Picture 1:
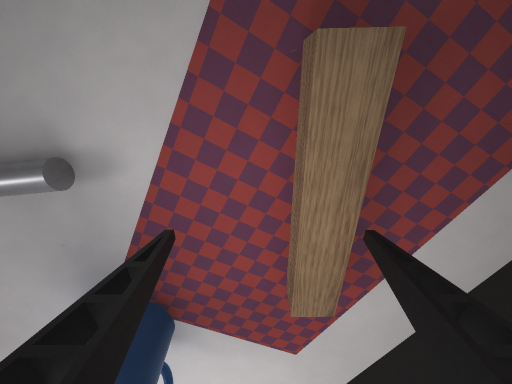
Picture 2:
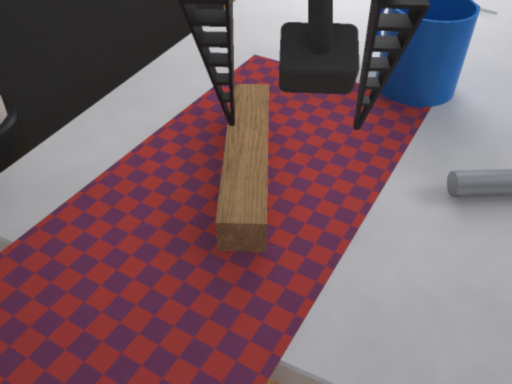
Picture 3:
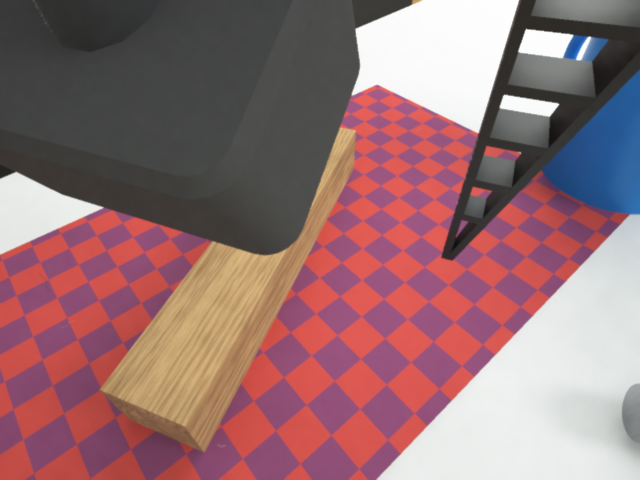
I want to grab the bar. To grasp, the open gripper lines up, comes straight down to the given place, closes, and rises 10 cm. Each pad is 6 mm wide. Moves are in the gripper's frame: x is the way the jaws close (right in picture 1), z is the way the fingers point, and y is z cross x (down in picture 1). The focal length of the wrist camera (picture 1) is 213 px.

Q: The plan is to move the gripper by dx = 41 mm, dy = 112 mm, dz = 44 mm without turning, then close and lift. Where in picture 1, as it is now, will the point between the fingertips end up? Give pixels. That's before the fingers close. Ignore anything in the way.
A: (305, 297)

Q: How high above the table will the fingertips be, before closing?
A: 13 mm

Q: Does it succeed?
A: Yes

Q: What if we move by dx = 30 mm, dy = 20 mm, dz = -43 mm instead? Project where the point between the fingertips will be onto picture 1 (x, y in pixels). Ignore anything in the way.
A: (349, 343)

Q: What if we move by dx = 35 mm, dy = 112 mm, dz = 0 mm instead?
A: (309, 348)
